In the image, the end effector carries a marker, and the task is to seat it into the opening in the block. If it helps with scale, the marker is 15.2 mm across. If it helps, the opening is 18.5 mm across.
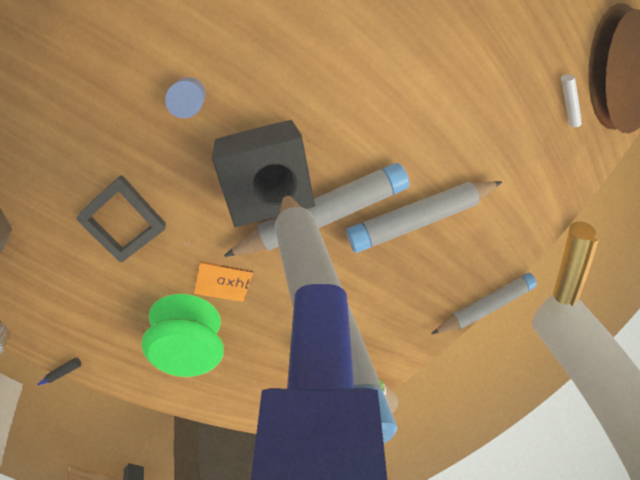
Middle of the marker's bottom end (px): (285, 194)
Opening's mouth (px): (274, 185)
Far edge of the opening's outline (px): (279, 203)
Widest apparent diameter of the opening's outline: 43 px
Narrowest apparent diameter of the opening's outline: 39 px
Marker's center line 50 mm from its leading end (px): (308, 269)
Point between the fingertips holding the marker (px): (321, 334)
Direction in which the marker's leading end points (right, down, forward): [-0.22, -0.58, 0.78]
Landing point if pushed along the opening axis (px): (285, 192)
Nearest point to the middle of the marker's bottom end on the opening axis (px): (274, 187)
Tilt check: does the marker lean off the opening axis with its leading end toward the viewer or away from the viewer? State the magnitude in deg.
Toward, 2°
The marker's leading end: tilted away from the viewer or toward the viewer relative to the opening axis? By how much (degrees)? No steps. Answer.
Toward, 2°
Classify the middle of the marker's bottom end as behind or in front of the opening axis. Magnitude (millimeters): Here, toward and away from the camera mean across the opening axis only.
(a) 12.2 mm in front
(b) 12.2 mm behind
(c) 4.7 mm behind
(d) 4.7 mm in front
c
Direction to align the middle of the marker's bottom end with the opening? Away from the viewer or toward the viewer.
Toward
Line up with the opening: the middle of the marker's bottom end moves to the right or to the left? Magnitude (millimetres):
Left, 3.6 mm
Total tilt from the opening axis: 2°
